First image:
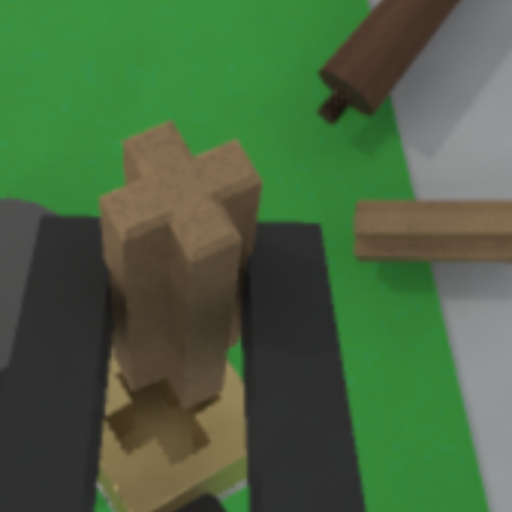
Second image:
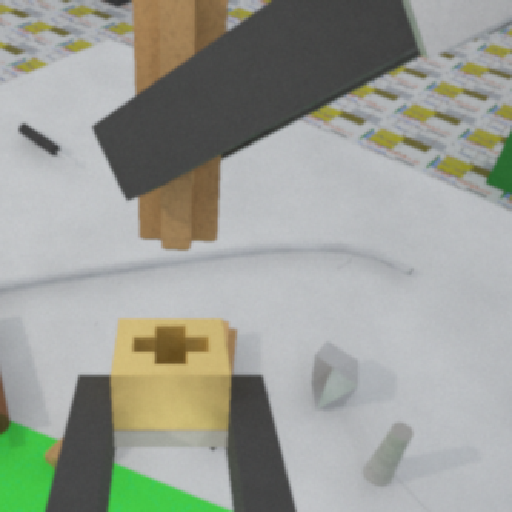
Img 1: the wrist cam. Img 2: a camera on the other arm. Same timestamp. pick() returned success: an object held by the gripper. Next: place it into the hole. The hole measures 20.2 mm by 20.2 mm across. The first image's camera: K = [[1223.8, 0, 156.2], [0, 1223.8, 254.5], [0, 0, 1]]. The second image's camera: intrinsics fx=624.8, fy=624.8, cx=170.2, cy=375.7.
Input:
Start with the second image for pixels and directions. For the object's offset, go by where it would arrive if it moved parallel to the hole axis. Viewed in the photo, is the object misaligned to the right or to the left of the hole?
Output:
Right

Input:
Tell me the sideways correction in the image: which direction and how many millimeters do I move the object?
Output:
Left, 2.1 mm

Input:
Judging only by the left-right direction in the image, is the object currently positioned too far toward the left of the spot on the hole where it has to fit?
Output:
No

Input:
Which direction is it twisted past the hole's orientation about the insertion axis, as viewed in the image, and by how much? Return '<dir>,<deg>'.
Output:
clockwise,5.3

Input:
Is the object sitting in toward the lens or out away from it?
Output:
out

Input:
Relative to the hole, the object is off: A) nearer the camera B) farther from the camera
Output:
B

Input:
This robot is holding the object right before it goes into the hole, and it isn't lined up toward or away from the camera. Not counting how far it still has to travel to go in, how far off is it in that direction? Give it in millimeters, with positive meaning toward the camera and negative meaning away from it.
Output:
-1.1 mm

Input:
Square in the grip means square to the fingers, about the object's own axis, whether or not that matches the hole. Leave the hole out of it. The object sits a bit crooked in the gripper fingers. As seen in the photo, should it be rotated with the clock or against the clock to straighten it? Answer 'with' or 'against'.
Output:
with
